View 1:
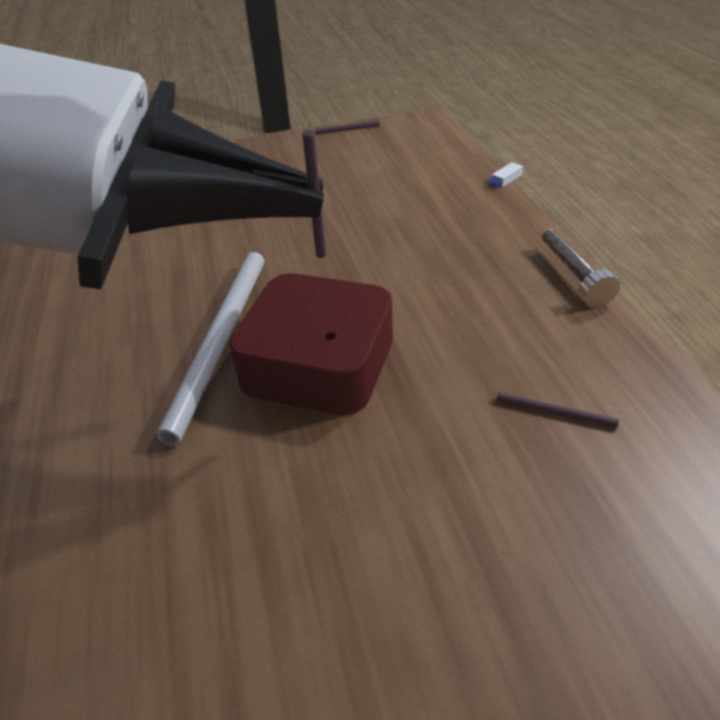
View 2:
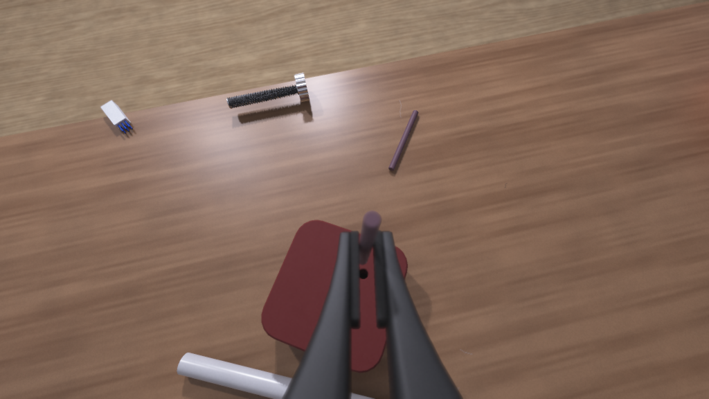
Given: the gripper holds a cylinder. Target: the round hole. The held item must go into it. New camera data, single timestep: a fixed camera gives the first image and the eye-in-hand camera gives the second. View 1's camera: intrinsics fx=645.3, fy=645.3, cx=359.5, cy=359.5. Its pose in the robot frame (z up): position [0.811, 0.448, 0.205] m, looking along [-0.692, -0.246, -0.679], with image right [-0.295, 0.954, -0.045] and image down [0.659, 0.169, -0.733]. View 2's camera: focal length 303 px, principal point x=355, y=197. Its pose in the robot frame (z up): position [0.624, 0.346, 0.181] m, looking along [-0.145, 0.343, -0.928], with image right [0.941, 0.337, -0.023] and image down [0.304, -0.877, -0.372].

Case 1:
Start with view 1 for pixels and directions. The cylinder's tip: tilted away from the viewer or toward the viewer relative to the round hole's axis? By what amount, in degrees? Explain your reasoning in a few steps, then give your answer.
If it were straight, the cylinder would be seen about 57° from end-on
It's seen about 54° from end-on
Its back end leans 57 - 54 = 3° toward the viewer, so its tip points away from the viewer
=> 3° away
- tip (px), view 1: x=321, y=255
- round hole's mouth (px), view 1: x=329, y=336
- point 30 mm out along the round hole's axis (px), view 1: x=323, y=278
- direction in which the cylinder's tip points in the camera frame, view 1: [0.04, 0.70, 0.71]
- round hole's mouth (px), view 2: x=363, y=274
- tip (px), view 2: x=362, y=259
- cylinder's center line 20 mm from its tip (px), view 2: x=365, y=247
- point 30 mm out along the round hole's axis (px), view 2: x=363, y=263
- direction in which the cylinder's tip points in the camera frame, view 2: [-0.02, 0.37, 0.93]
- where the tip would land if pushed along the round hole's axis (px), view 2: x=362, y=274
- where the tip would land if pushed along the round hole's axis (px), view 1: x=329, y=335
